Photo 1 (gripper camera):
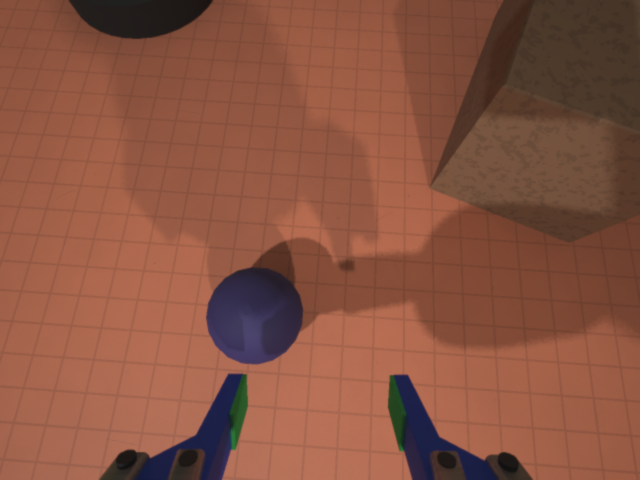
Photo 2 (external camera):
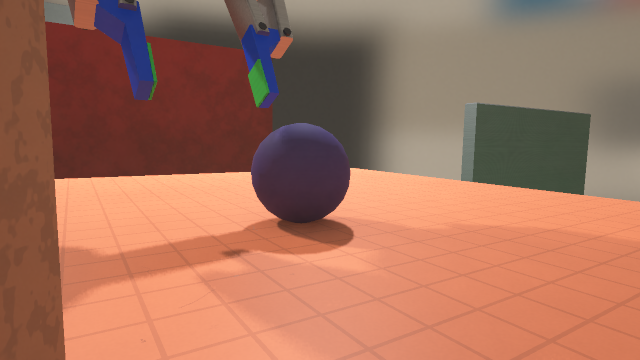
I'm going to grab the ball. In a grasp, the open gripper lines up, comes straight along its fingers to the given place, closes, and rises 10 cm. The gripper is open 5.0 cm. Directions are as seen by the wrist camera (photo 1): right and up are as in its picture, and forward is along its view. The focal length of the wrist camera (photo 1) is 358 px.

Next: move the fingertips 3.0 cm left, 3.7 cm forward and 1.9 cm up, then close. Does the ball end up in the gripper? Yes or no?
Yes
